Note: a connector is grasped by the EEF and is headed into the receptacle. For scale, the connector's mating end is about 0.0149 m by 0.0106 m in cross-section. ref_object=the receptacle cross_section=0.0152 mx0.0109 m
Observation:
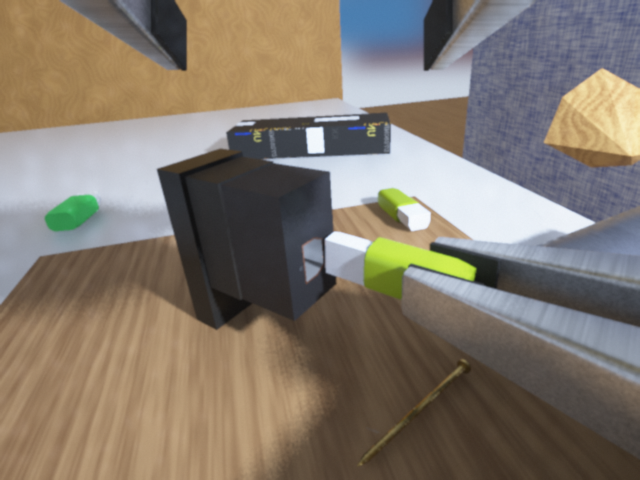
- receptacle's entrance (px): (313, 258)
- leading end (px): (332, 249)
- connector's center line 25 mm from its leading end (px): (392, 268)
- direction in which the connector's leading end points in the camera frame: [-0.84, -0.26, 0.48]
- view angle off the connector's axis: 64 deg
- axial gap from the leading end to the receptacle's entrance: 2.8 mm
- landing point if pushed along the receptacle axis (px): (326, 248)
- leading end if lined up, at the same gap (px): (319, 259)
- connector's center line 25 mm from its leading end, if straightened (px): (391, 266)
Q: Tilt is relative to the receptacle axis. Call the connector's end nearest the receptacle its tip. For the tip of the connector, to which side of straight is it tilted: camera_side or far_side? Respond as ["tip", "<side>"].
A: ["tip", "camera_side"]
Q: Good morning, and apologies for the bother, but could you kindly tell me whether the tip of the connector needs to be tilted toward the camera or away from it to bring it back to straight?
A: Away
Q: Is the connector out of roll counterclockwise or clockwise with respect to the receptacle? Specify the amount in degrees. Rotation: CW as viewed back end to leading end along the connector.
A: counterclockwise, 1 deg
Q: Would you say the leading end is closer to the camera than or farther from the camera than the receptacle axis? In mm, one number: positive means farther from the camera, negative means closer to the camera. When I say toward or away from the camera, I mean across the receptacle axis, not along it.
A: 6.7
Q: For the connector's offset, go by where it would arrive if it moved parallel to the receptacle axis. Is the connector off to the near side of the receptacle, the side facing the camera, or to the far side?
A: far
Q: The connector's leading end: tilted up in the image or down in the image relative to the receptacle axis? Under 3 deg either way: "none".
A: none
